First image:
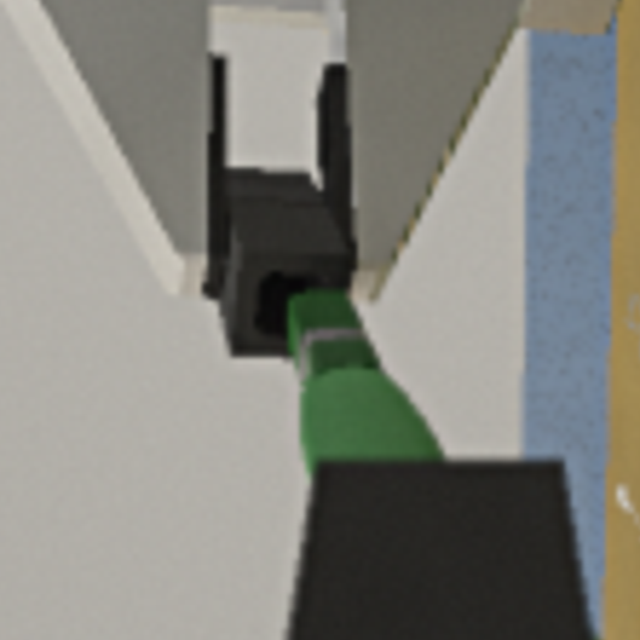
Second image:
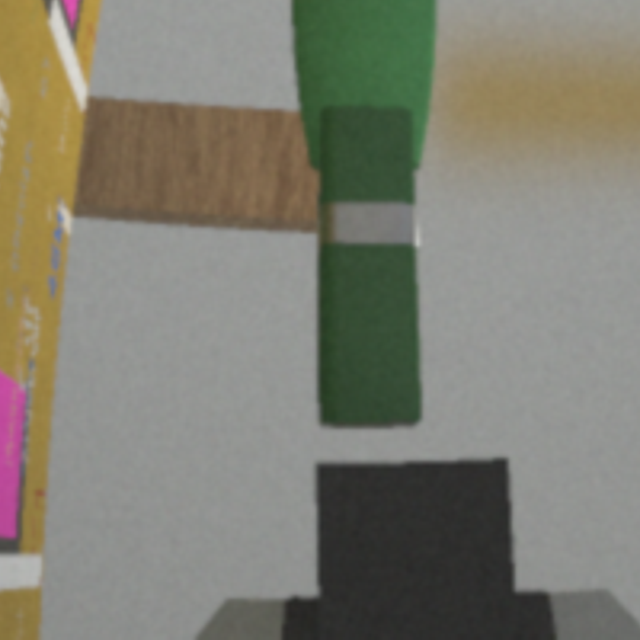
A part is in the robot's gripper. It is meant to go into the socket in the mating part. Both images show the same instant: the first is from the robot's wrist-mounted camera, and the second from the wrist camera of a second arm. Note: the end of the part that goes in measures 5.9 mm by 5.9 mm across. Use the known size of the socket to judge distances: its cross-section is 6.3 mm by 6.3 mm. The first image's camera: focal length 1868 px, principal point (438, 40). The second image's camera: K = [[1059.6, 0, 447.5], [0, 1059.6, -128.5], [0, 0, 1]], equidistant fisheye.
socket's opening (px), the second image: (412, 464)
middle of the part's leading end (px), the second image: (369, 425)
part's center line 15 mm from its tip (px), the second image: (365, 187)
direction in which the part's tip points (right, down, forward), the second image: [0.04, 0.83, -0.56]
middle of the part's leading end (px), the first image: (319, 321)
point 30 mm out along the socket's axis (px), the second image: (400, 6)
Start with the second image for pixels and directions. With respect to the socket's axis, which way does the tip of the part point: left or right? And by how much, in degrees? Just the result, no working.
0°
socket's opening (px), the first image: (290, 306)
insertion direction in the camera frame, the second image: [0.04, 0.83, -0.56]
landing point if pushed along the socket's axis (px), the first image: (316, 313)
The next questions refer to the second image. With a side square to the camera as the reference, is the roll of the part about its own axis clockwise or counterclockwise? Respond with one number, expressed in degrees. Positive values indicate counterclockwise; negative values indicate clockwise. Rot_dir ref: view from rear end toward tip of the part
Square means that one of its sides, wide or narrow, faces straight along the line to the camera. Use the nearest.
4
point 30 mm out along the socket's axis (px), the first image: (334, 429)
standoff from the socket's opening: 2.5 mm
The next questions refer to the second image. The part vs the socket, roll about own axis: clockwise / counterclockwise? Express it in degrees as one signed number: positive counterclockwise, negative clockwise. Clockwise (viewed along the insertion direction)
6
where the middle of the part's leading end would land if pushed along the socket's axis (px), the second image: (370, 465)
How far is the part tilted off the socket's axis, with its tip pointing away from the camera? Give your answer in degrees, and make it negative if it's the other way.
0
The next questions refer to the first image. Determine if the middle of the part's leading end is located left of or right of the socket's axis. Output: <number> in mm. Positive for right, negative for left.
2.0
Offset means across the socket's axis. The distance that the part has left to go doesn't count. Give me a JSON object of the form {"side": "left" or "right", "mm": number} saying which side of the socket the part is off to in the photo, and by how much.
{"side": "right", "mm": 2.0}
